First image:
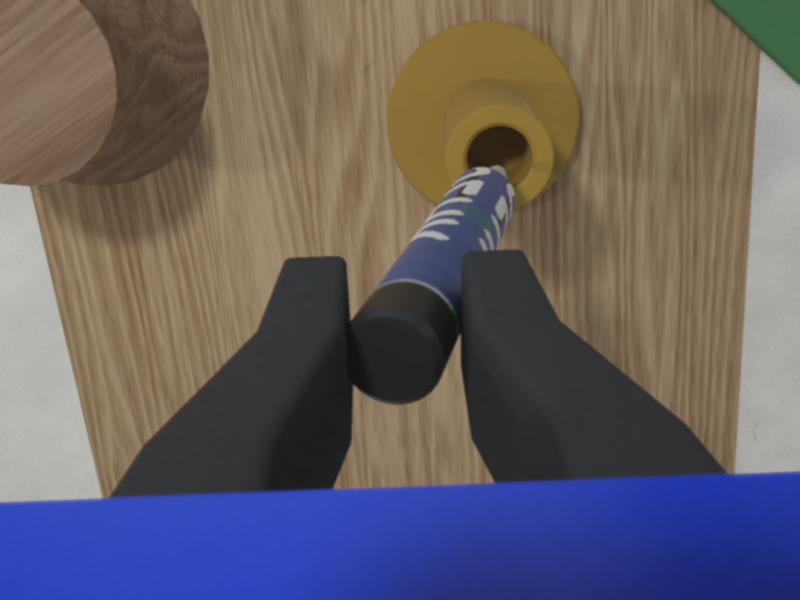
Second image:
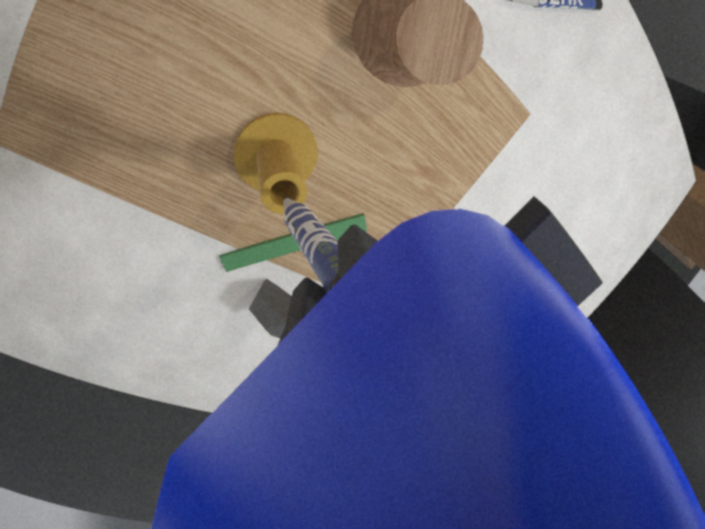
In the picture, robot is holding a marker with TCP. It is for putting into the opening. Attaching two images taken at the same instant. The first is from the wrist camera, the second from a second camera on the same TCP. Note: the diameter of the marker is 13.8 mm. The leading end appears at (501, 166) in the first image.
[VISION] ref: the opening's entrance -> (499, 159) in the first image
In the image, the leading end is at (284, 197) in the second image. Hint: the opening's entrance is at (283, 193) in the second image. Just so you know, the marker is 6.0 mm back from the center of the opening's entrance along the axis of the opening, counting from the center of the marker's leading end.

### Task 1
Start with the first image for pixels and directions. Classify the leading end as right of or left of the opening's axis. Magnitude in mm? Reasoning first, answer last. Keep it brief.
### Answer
Leading end at (501, 166), opening at (499, 159)
Gap along the axis ≈ 6.0 mm
Pushed straight in, it lands at (499, 162)
Its miss has a component of 0.2 px right
Scale that way ≈ 3.99 px/mm
Offset = 0.2 / 3.99 = 0.1 mm
So: Right, 0.1 mm

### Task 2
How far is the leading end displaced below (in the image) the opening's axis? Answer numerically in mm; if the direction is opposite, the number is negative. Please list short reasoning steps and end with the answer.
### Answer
Leading end at (501, 166), opening at (499, 159)
Gap along the axis ≈ 6.0 mm
Pushed straight in, it lands at (499, 162)
Its miss has a component of 2.4 px down in the image
Scale that way ≈ 3.96 px/mm
Offset = 2.4 / 3.96 = 0.6 mm
So: +0.6

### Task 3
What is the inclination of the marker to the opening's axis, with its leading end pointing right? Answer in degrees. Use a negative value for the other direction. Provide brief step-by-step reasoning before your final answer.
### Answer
Leading end at (501, 166)
50 mm back along its center line: (468, 223)
If it were straight, that would be at (520, 220)
The difference has a component of 51.2 px left
At about 5.23 px/mm, that's 51.2 / 5.23 = 9.8 mm
Its tail end leans asin(9.8 / 50) = 11° that way, so its leading end points right
So: +11

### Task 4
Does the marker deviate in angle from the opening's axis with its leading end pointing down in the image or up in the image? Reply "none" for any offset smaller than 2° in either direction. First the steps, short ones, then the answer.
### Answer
Leading end at (501, 166)
50 mm back along its center line: (468, 223)
If it were straight, that would be at (520, 220)
The difference has a component of 4.9 px down in the image
At about 5.06 px/mm, that's 4.9 / 5.06 = 1.0 mm
Its tail end leans asin(1.0 / 50) = 1° that way, so its leading end points up in the image
So: none
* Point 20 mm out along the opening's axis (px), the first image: (505, 176)
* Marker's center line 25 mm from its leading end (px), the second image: (294, 211)
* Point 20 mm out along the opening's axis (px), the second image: (287, 210)
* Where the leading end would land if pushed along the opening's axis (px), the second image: (283, 193)

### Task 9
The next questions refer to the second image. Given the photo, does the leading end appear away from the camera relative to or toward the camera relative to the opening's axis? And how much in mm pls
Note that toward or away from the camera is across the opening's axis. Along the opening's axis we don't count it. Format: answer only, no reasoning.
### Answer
Toward, 0.4 mm

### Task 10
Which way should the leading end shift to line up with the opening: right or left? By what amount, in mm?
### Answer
Right, 0.4 mm
